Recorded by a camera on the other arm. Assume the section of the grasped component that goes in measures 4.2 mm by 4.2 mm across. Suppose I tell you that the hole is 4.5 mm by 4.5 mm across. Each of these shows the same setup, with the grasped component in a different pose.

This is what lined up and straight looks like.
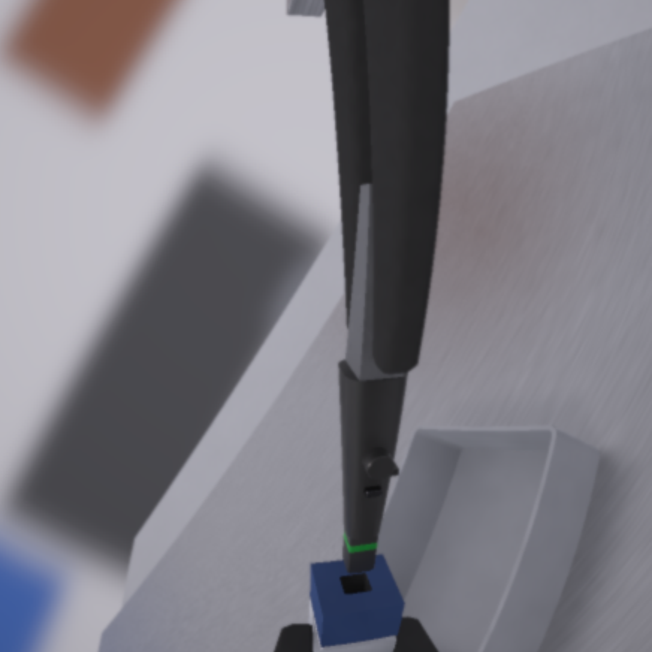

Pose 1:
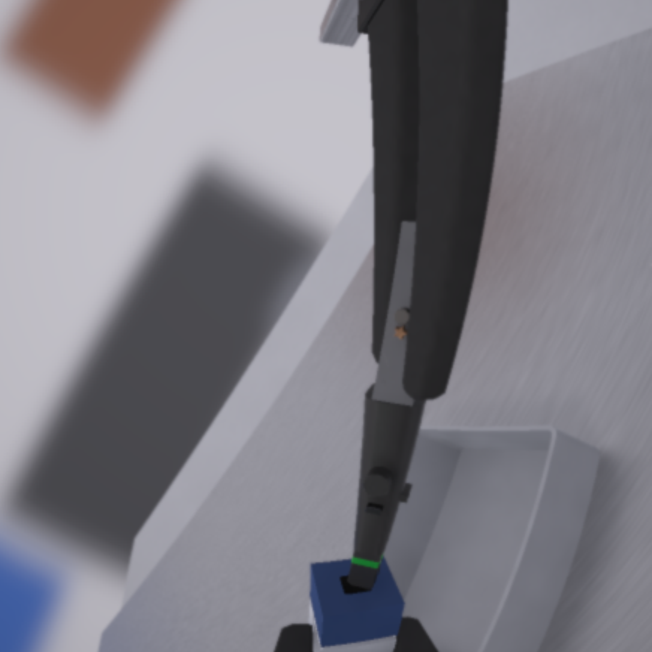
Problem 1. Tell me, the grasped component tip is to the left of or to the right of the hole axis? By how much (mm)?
right, 1 mm
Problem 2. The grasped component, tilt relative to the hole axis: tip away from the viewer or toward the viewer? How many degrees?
toward, 3.2 deg
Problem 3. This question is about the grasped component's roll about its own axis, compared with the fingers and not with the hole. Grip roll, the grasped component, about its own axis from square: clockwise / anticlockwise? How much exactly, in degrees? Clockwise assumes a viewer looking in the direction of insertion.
clockwise, 29.7 deg
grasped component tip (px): (362, 580)
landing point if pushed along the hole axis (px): (362, 581)

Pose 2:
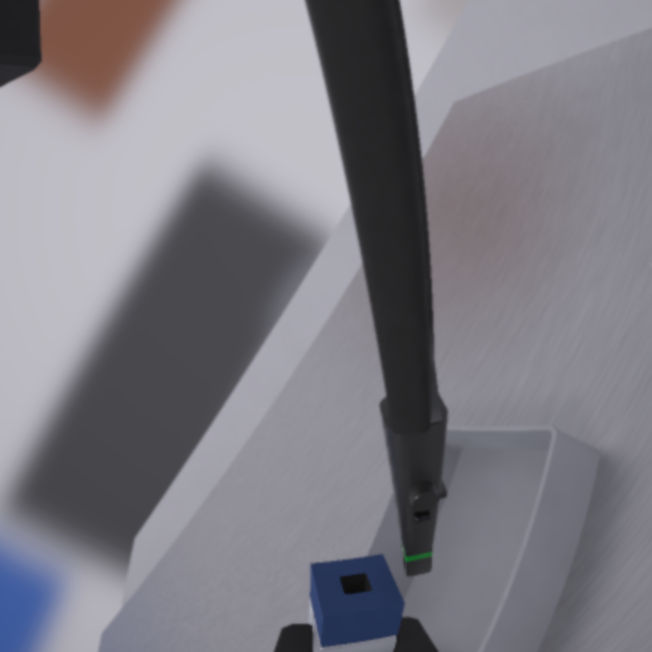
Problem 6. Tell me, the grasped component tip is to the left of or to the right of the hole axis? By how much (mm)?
right, 9 mm
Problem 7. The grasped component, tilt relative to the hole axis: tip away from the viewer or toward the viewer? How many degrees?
away, 9.3 deg
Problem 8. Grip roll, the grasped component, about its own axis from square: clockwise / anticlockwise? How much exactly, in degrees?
anticlockwise, 17.1 deg
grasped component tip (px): (416, 567)
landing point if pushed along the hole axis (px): (416, 570)

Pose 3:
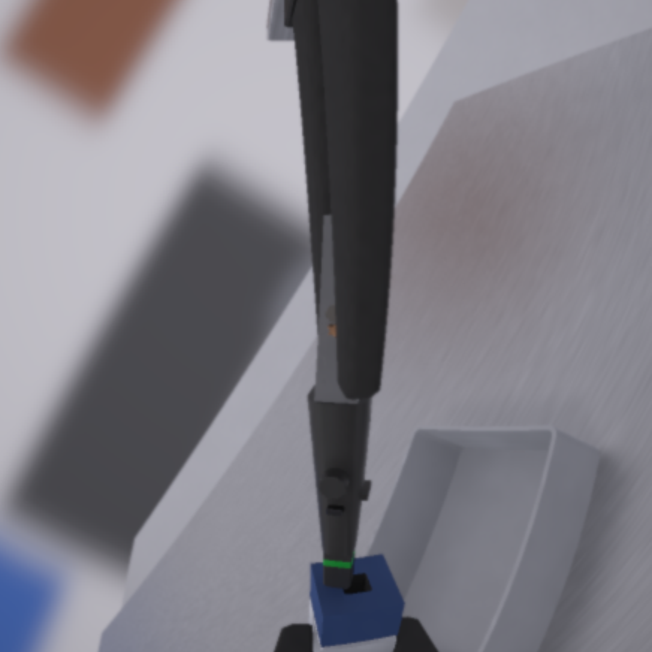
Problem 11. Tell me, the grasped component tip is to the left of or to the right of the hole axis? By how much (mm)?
left, 3 mm
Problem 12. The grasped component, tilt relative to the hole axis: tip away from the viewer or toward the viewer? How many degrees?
toward, 1.9 deg
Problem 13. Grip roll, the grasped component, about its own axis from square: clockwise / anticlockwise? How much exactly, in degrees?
clockwise, 22.3 deg
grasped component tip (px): (338, 581)
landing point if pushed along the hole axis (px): (338, 585)
